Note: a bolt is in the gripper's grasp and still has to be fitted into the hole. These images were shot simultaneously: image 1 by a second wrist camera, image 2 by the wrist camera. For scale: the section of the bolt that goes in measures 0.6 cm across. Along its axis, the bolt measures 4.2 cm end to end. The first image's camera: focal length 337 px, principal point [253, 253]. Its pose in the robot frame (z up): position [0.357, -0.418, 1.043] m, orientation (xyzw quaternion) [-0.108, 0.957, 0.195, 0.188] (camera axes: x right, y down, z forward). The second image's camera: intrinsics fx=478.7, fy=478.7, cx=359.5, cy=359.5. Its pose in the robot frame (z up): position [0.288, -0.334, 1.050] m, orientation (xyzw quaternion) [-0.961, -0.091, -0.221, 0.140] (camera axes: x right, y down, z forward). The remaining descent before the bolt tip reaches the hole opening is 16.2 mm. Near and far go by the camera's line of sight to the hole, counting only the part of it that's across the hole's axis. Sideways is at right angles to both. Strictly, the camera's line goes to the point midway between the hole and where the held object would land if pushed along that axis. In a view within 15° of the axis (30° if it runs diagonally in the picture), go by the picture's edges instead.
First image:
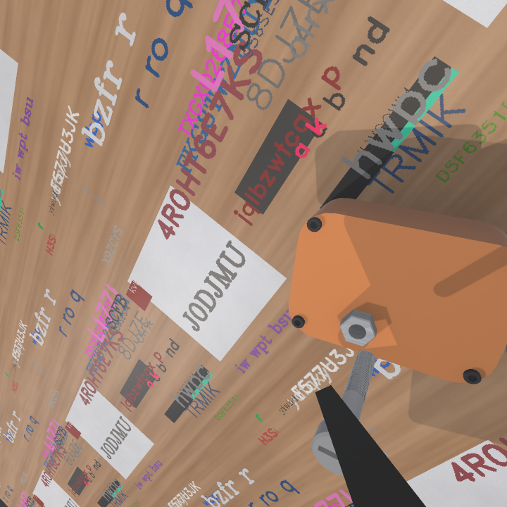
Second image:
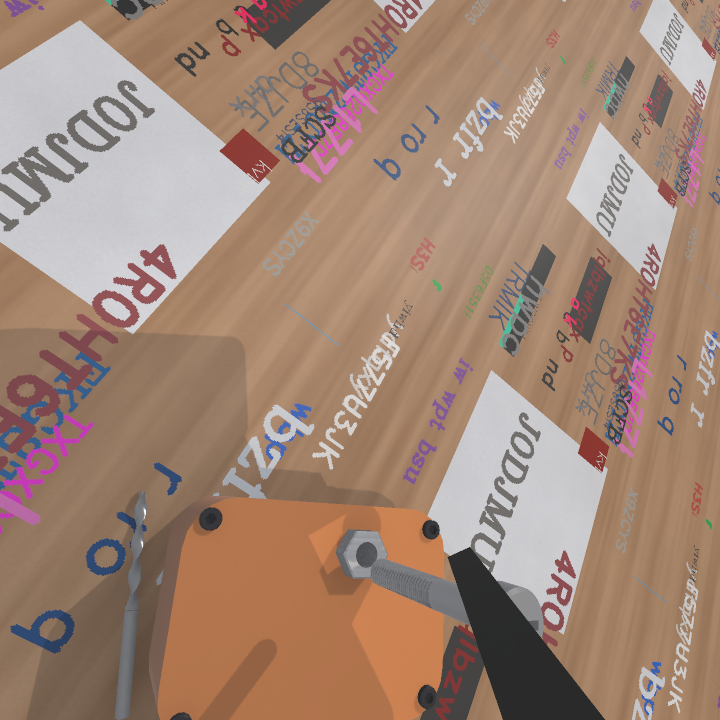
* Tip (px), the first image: [366, 357]
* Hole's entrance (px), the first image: [357, 331]
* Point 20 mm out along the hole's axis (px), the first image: [348, 364]
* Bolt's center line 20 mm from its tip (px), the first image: [354, 395]
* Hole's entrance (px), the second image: [366, 554]
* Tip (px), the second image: [380, 571]
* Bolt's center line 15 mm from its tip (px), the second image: [419, 586]
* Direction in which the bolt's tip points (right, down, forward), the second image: [-0.50, 0.17, 0.85]
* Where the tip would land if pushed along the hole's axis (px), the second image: [350, 562]
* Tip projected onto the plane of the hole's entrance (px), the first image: [371, 331]
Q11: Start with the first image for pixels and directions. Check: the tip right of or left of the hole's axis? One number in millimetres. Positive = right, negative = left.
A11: +5
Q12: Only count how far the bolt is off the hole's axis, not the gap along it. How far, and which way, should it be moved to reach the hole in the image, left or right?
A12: 5 mm left
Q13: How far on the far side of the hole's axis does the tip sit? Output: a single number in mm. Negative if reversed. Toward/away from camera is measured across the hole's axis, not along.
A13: -2
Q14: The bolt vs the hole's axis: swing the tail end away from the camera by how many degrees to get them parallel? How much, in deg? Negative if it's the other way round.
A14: +3
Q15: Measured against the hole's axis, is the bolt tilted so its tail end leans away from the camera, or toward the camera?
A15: Toward
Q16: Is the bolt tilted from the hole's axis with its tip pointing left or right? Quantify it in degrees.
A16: 3° right
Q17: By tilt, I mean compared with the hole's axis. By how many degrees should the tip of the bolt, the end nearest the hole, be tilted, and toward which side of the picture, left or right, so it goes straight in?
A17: 3° to the left
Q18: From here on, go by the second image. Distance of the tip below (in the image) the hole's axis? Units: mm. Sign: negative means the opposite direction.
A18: +3
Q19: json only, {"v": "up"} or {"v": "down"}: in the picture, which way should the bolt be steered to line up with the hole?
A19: {"v": "up"}
